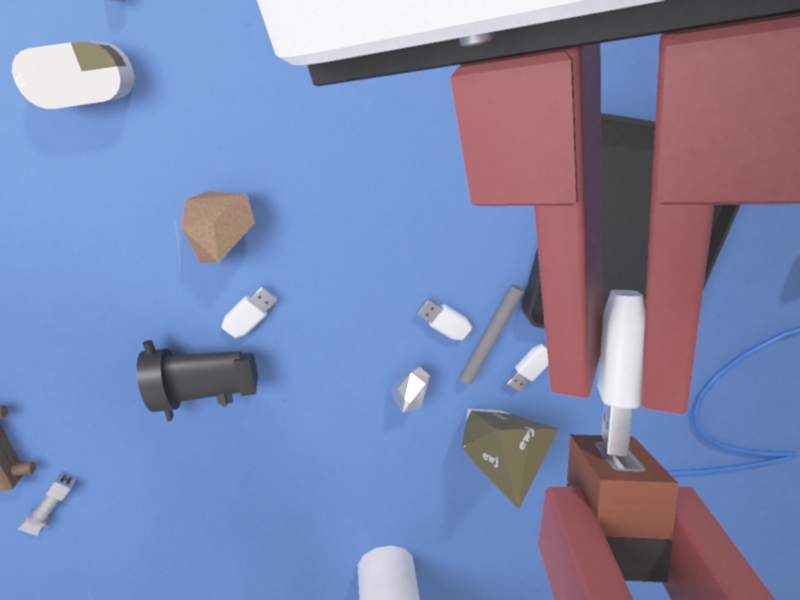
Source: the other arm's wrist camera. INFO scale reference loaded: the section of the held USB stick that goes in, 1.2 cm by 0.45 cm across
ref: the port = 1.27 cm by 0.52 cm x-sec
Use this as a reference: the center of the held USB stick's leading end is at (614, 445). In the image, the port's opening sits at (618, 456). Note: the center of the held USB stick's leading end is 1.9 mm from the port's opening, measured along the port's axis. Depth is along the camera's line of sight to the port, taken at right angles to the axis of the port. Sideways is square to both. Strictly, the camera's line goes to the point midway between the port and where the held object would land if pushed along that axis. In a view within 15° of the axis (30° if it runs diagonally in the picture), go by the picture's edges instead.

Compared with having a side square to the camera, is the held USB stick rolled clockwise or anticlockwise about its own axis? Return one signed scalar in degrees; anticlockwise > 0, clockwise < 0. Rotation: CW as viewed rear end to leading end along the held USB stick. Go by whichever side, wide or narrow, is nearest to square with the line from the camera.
8.5
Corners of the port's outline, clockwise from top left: (598, 443), (620, 444), (641, 469), (617, 468)
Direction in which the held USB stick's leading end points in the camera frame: [-0.01, 0.99, 0.16]
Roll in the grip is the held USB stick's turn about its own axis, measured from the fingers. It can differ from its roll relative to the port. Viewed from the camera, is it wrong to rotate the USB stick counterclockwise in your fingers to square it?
Yes
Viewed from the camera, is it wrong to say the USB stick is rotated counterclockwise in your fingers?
No
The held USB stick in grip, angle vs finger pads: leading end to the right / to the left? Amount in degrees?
0.0°
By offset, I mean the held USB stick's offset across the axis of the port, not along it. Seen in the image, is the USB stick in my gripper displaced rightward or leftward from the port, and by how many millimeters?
Leftward, 1 mm
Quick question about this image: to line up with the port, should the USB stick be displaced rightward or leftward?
It should be displaced rightward.
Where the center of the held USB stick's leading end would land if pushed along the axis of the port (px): (613, 452)
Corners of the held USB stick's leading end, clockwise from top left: (601, 434), (620, 436), (628, 457), (606, 454)
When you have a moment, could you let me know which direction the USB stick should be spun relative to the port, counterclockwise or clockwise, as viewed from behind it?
Counterclockwise
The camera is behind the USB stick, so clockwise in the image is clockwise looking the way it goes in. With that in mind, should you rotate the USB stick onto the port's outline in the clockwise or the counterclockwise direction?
Rotate it in the counterclockwise direction.
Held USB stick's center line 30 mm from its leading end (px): (624, 321)
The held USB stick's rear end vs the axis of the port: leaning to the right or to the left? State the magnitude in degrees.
0.0°
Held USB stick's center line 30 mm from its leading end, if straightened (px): (624, 321)
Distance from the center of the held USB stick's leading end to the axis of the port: 2 mm
